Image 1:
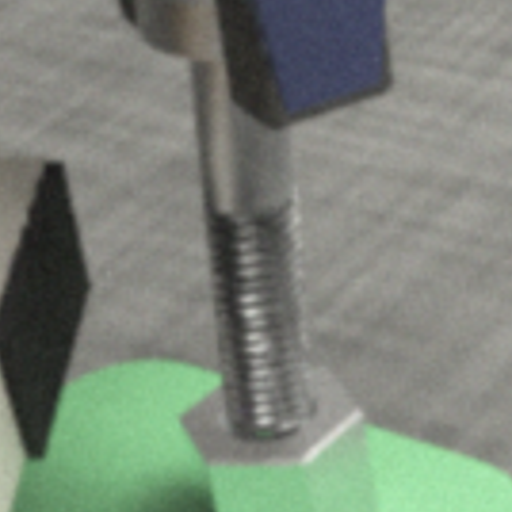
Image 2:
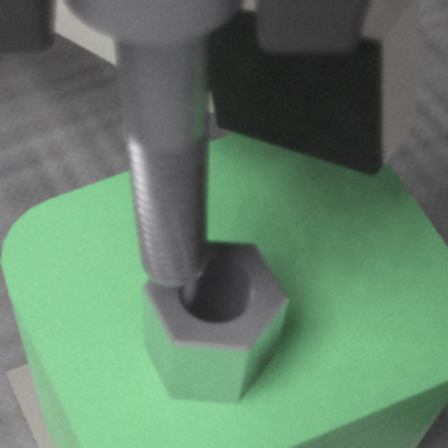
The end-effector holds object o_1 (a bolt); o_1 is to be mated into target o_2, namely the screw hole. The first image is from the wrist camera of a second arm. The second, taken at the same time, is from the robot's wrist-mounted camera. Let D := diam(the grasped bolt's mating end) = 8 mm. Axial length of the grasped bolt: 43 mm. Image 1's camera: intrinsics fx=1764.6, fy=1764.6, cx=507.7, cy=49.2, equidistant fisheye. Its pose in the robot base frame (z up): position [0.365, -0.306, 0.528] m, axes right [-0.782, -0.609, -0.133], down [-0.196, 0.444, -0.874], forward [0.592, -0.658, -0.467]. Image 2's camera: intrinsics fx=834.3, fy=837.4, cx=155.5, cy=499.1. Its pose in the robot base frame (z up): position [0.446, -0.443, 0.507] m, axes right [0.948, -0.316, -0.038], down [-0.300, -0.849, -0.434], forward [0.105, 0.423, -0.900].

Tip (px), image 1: (269, 409)
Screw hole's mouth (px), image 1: (268, 412)
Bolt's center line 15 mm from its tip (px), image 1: (255, 265)
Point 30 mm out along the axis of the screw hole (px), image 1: (216, 121)
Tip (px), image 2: (173, 258)
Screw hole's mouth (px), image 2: (215, 290)
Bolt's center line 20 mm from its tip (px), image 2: (166, 133)
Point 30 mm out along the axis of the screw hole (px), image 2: (238, 85)
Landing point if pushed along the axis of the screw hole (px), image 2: (173, 278)
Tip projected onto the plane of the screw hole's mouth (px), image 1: (276, 445)

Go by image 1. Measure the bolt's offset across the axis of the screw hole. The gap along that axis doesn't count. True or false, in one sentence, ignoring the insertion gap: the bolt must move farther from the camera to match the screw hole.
True, it must move farther from the camera.

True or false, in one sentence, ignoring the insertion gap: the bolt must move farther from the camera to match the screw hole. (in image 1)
True, it must move farther from the camera.

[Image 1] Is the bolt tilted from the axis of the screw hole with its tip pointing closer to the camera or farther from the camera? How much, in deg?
2 degrees farther

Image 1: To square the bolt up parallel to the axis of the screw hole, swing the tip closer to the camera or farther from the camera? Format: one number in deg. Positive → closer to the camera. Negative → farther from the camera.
2

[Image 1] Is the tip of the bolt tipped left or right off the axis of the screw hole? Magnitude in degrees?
4 degrees left

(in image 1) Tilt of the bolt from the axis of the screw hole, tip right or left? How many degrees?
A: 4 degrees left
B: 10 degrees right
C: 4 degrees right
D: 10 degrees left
A
